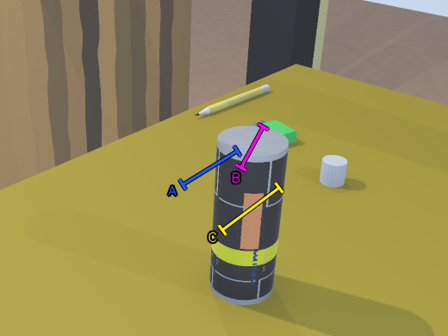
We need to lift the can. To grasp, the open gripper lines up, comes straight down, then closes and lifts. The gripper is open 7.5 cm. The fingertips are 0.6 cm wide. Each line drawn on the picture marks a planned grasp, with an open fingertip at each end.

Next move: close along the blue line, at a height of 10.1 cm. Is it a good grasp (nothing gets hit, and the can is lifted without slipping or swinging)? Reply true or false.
false
